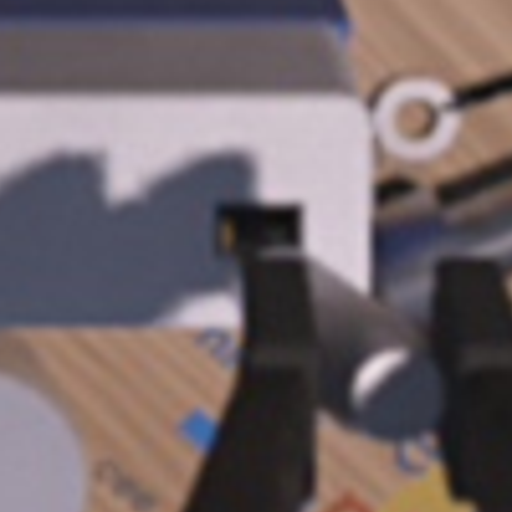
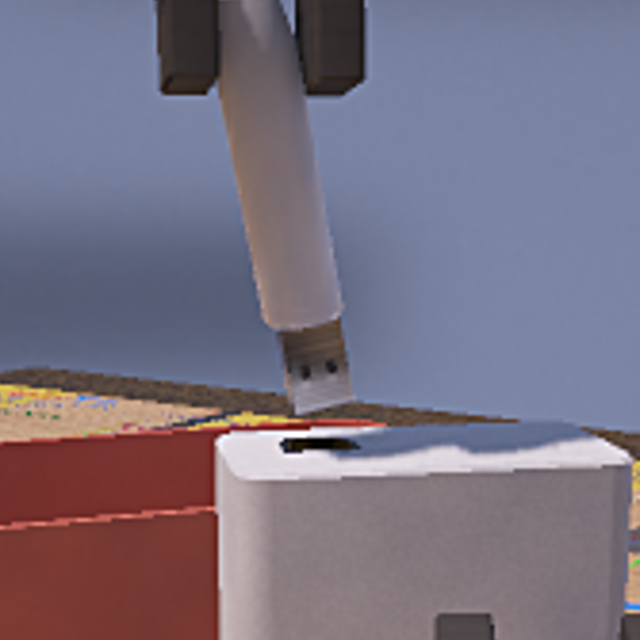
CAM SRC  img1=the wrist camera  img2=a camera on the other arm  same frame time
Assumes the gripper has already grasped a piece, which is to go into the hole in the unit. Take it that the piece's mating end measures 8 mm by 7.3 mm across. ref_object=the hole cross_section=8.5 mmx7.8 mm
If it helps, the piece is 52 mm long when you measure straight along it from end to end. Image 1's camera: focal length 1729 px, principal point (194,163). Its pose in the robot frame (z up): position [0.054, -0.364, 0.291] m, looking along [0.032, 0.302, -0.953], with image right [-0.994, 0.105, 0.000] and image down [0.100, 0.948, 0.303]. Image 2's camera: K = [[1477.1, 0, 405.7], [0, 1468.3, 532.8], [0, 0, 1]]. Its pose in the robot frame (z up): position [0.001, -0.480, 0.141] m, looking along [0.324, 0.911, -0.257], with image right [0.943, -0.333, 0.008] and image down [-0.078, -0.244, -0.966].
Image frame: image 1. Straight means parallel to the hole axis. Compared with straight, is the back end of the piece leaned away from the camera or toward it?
Toward the camera
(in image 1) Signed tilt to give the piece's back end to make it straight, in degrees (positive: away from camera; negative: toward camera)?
+8°
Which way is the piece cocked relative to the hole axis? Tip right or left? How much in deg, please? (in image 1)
Left, 12 degrees
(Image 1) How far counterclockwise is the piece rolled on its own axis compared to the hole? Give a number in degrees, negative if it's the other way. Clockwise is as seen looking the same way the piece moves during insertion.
2
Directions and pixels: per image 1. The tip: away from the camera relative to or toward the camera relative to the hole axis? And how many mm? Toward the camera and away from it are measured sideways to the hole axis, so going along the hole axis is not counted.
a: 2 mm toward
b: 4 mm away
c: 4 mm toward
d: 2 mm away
d
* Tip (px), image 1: (255,273)
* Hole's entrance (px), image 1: (259,242)
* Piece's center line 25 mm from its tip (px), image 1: (313,323)
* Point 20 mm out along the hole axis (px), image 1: (265,307)
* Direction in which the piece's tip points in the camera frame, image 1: [-0.20, -0.14, 0.97]
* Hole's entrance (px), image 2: (317,444)
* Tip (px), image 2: (319,401)
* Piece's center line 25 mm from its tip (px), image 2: (285,219)
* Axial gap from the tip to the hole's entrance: 6 mm
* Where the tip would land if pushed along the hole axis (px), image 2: (320,441)
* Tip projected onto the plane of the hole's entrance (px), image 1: (253,256)
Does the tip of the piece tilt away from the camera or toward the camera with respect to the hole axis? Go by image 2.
Away
